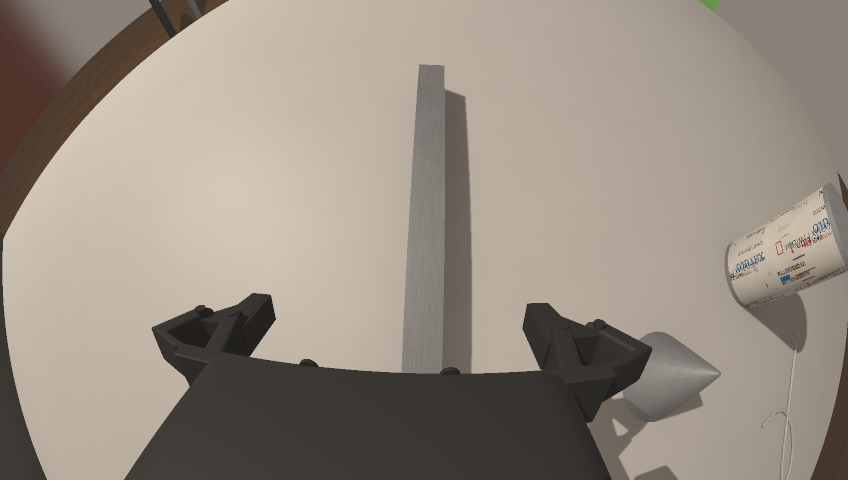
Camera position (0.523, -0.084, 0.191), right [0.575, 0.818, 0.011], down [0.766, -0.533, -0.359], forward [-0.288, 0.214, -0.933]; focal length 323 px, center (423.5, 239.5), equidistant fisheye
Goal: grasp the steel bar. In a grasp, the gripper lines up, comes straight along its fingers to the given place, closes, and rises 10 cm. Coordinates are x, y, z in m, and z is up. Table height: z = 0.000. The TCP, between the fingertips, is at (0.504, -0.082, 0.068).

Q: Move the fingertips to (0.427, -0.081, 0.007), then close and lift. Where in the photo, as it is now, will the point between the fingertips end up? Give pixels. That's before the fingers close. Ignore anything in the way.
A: (338, 225)

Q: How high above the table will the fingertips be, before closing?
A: 0.007 m

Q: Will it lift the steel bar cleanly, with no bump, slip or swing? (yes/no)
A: no

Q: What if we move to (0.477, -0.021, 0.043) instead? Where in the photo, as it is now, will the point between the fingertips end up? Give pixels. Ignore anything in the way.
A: (468, 209)

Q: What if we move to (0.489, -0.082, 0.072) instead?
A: (372, 281)

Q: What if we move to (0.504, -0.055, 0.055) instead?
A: (450, 283)

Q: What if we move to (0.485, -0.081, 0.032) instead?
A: (380, 292)
